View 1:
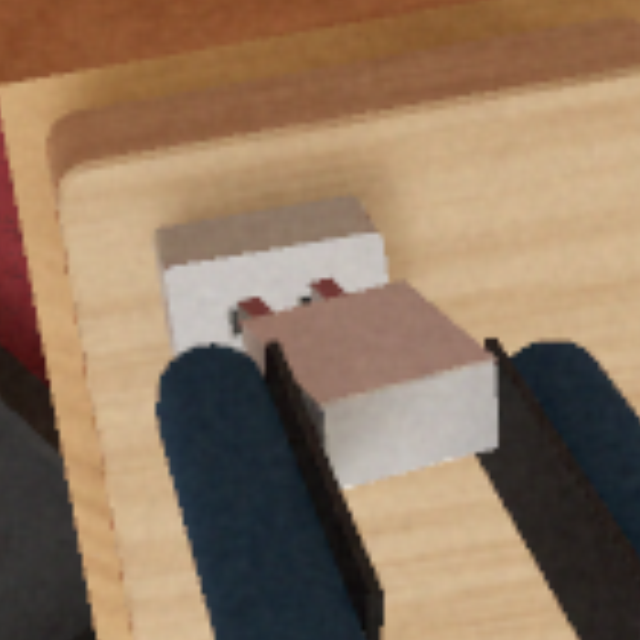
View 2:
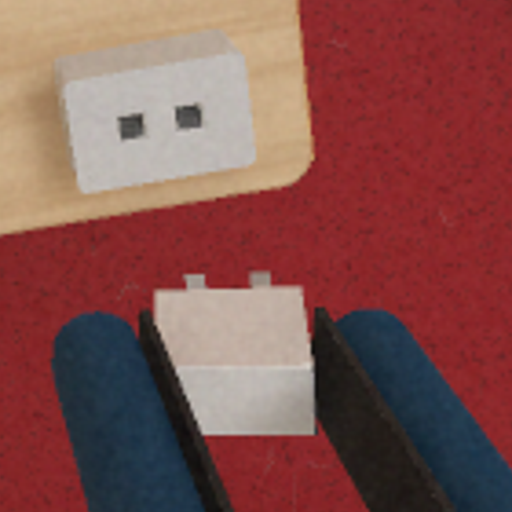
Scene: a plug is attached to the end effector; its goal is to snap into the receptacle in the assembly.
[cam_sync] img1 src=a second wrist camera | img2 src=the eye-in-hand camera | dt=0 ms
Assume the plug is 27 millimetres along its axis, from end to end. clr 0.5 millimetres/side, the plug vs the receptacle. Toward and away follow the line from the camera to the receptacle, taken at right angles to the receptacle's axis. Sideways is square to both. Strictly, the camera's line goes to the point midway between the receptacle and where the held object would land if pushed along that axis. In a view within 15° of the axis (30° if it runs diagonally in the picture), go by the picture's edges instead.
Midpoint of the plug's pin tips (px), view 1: (284, 299)
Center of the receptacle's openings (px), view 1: (281, 316)
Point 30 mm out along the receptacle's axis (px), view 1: (343, 458)
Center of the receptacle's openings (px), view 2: (160, 123)
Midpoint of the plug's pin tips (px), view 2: (228, 281)
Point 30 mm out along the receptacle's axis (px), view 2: (213, 215)
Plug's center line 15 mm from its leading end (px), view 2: (231, 344)
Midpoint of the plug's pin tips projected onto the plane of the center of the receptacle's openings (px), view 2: (189, 210)
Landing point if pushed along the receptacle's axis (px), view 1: (245, 211)
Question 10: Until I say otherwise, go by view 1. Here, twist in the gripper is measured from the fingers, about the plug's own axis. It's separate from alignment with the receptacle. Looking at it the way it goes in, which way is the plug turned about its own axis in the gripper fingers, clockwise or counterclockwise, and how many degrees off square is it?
8.2° counterclockwise
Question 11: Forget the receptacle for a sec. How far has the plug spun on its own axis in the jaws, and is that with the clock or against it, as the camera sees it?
8.2 degrees against the clock
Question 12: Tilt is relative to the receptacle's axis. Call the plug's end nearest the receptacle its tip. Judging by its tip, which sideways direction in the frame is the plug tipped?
Left
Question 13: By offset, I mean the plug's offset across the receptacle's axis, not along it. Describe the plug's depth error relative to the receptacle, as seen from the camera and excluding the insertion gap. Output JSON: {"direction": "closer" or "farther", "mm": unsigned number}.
{"direction": "closer", "mm": 14}
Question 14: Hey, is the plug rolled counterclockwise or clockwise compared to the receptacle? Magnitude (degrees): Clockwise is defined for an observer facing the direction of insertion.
1.9° clockwise
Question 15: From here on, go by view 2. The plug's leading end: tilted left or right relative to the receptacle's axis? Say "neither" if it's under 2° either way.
Right
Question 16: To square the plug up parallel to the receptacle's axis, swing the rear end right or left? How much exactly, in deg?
11.9° right
